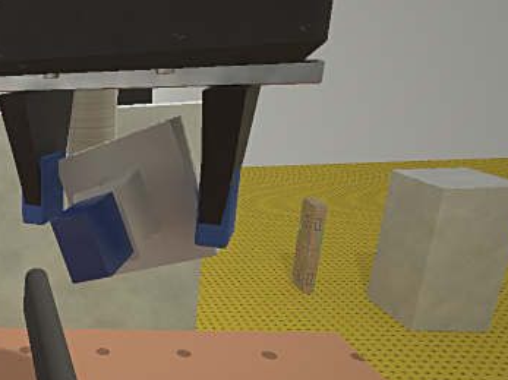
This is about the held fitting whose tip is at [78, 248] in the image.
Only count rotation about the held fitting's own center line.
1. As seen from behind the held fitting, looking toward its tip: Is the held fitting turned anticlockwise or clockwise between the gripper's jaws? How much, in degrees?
clockwise, 22°

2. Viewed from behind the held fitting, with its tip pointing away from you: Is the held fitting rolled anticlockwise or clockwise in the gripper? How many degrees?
clockwise, 22°

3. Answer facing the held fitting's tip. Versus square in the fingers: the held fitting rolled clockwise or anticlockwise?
anticlockwise

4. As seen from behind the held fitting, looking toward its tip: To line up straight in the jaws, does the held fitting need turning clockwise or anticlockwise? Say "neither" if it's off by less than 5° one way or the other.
anticlockwise
